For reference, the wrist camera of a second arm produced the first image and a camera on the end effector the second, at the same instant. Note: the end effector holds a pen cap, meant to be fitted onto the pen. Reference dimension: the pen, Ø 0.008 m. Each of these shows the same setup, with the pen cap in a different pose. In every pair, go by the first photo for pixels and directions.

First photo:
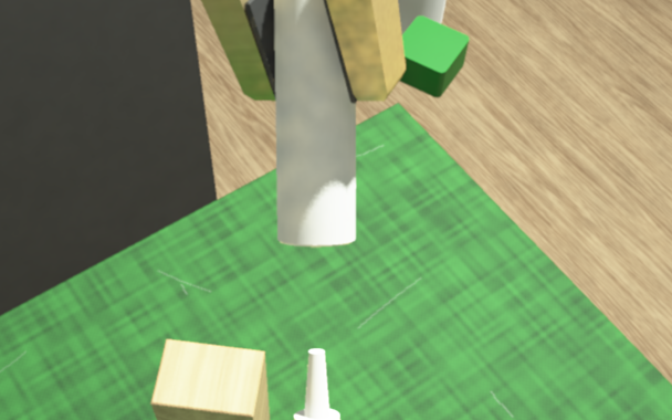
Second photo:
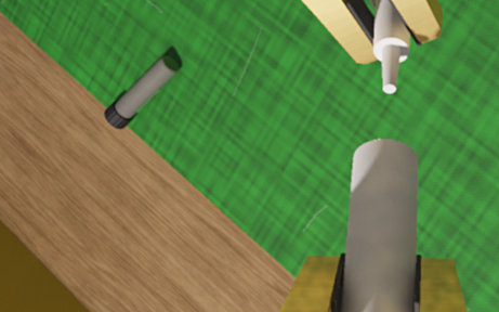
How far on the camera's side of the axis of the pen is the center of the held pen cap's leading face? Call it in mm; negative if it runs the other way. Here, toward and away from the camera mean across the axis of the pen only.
0
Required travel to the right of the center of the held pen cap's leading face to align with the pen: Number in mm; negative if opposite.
0
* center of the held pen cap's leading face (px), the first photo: (316,240)

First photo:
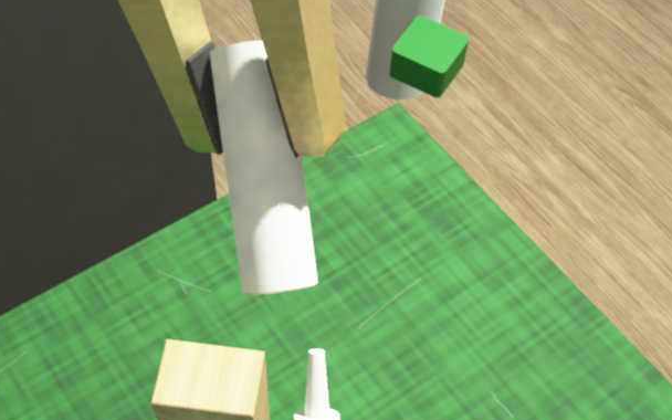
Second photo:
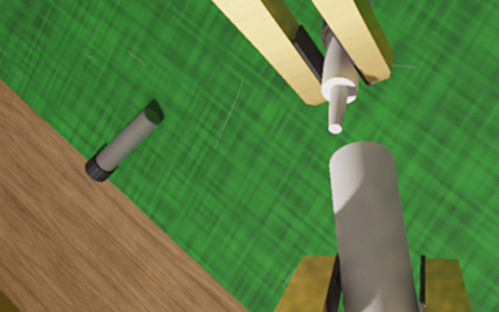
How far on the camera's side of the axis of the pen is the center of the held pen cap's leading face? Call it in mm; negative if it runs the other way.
-2
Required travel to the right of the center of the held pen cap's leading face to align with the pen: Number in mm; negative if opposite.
+6
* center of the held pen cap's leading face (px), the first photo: (280,288)
